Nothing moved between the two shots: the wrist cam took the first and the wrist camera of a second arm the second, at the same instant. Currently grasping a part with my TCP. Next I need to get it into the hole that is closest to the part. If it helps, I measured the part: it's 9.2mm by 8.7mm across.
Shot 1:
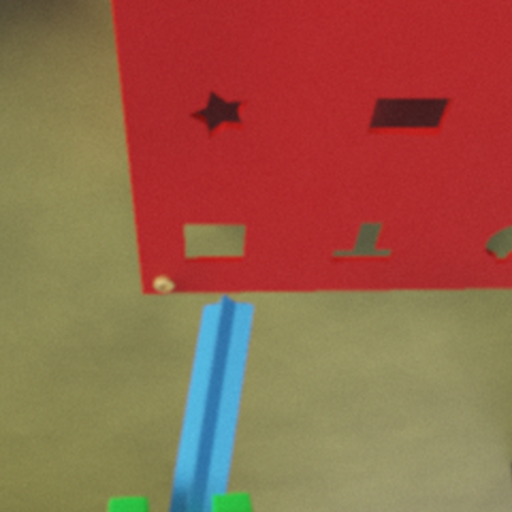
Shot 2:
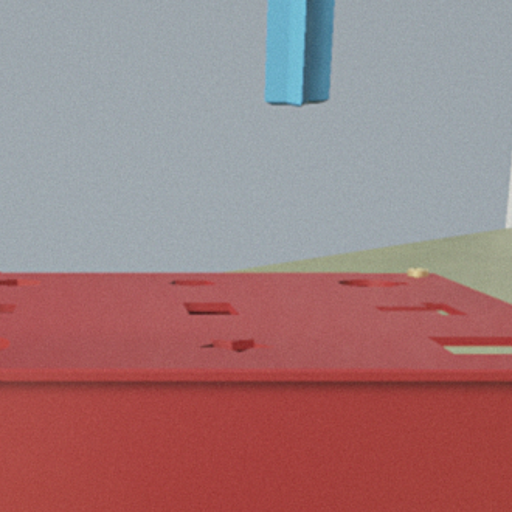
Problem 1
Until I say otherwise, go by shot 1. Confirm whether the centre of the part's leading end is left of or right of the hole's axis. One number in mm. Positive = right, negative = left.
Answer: 0

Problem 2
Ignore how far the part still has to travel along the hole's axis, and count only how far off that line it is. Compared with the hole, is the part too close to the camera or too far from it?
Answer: Too far

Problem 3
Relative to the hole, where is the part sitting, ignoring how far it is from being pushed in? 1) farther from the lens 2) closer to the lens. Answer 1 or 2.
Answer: 1

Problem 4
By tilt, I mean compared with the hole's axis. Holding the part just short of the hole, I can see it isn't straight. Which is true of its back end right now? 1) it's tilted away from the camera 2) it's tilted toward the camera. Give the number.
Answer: 2

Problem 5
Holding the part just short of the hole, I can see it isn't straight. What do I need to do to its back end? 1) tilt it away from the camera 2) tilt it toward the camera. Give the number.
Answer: 1
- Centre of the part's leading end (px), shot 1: (231, 307)
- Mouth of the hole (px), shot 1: (220, 115)
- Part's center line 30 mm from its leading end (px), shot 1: (207, 459)
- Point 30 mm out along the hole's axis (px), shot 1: (230, 259)
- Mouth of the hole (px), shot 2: (235, 344)
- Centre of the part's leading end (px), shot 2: (294, 102)
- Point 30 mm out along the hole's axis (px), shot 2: (242, 138)
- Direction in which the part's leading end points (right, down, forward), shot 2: [0.03, 0.90, 0.44]
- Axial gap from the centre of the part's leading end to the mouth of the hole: 35 mm
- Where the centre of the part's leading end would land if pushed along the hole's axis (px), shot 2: (283, 344)
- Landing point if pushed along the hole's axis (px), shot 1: (220, 145)

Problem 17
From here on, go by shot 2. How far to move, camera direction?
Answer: 1 mm toward the camera.
